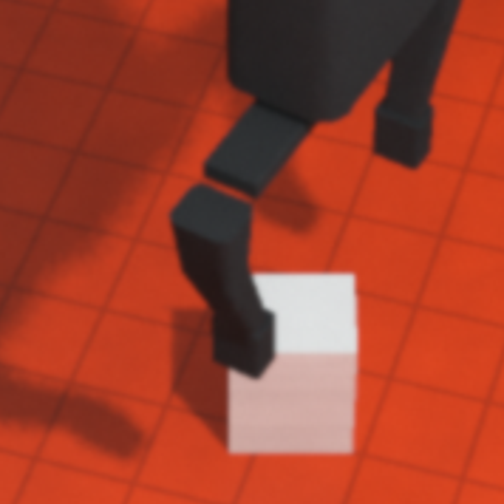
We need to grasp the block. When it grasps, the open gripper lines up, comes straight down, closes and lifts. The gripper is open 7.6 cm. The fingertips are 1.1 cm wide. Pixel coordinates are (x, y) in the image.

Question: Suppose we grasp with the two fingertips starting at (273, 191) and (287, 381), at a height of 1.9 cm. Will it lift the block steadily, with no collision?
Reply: No
